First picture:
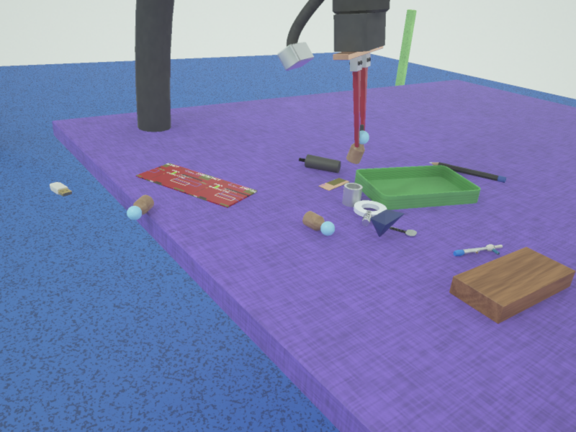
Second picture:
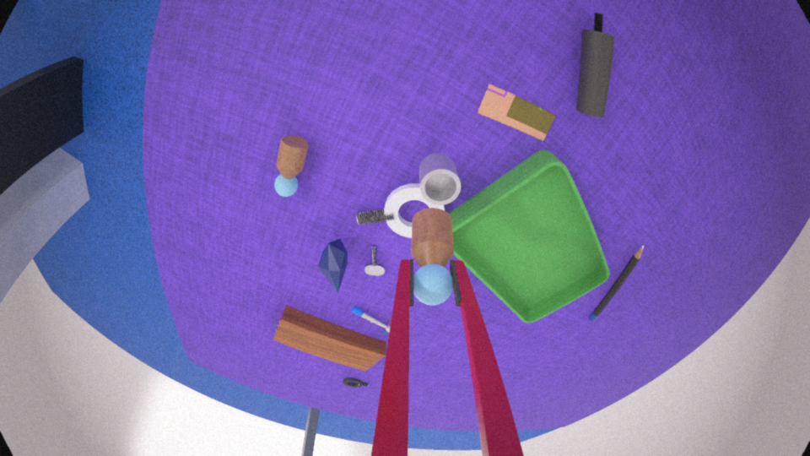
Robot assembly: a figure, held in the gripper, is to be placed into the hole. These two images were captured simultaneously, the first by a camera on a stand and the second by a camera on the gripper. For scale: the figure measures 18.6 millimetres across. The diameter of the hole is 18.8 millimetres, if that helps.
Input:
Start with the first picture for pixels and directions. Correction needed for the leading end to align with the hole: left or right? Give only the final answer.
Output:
right
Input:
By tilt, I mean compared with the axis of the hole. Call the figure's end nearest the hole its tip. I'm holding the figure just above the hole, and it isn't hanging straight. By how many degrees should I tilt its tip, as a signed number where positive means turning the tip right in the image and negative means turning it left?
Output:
14°
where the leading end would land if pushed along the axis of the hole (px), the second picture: (428, 182)
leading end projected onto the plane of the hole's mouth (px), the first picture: (349, 187)
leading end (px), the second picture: (432, 220)
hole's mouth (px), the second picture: (440, 187)
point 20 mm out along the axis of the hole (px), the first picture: (355, 172)
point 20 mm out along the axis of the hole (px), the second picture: (443, 205)
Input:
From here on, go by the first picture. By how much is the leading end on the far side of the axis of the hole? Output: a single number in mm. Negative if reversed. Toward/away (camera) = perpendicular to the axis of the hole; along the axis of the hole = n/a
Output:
-6
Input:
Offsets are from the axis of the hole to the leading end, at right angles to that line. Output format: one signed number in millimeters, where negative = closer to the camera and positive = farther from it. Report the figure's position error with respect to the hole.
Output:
-6
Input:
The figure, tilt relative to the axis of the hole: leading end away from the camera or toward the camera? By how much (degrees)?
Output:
away, 6 degrees
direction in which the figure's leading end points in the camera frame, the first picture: [-0.29, 0.79, 0.54]
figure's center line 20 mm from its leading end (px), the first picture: (358, 146)
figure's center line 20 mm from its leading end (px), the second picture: (432, 256)
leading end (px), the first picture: (352, 160)
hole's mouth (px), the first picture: (353, 186)
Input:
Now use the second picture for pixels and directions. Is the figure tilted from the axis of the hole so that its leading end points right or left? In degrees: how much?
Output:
right, 4 degrees
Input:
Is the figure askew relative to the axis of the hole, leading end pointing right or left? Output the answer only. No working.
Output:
right
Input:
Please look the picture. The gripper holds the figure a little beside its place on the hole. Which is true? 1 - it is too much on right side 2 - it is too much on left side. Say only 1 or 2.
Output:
2
